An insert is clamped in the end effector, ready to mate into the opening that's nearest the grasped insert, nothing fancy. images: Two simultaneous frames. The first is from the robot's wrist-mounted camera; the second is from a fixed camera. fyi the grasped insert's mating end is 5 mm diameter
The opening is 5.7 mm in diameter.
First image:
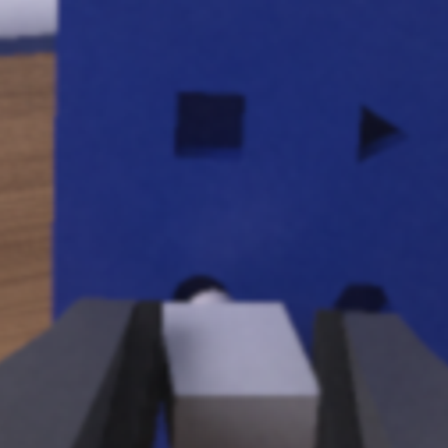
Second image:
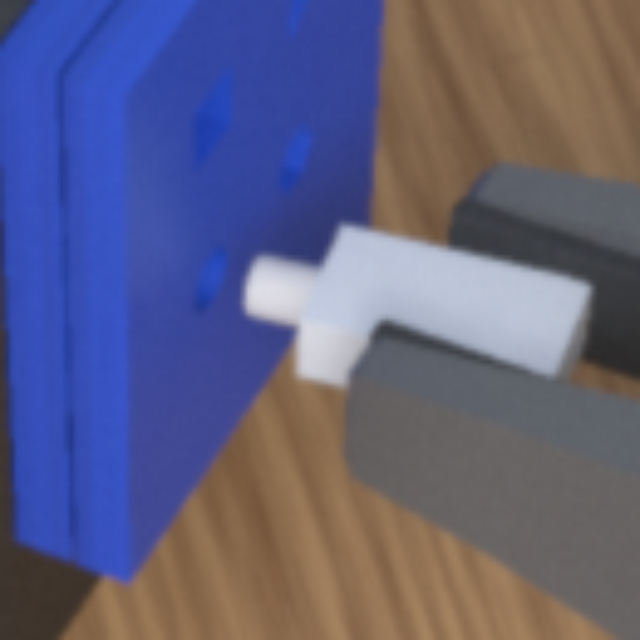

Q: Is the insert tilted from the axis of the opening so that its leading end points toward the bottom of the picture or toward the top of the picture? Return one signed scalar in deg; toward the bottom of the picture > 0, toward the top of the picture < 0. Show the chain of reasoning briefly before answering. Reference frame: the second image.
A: Leading end at (254, 284)
20 mm back along its center line: (493, 341)
If it were straight, that would be at (481, 365)
The difference has a component of 26.2 px toward the top of the picture
At about 12.75 px/mm, that's 26.2 / 12.75 = 2.1 mm
Its tail end leans asin(2.1 / 20) = 6° that way, so its leading end points toward the bottom of the picture
=> 6
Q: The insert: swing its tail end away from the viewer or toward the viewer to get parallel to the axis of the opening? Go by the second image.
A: toward
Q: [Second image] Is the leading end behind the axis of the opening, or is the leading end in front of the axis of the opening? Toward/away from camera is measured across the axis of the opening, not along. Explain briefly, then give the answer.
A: The second image: leading end at (254, 284), opening at (210, 280)
The first image: leading end at (212, 315), opening at (201, 303)
Let g be the gap along the axis, d the offset away from the second image's camera, and s the offset downward in the second image
s ≈ -0.9 mm
In the second image it looks 3.4 mm out along the axis: 0.95 g + 0.31 d = 3.4
In the first image it looks 1.2 mm across the axis (right is positive): 0.71 d - 0.7 s = 1.2
Solving: g = 3.3 mm, d = 0.8 mm
=> behind
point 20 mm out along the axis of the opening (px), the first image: (191, 383)
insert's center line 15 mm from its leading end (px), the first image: (230, 376)
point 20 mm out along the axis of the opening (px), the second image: (436, 361)
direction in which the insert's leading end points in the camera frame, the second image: [-0.93, -0.26, 0.26]
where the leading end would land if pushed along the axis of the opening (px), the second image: (217, 270)
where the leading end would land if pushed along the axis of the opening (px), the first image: (213, 303)
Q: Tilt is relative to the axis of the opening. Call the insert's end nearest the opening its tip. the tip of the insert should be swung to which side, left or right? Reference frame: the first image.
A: right
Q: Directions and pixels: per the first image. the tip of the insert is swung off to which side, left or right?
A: left
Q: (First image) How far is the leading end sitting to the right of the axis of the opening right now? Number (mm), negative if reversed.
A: 1.2
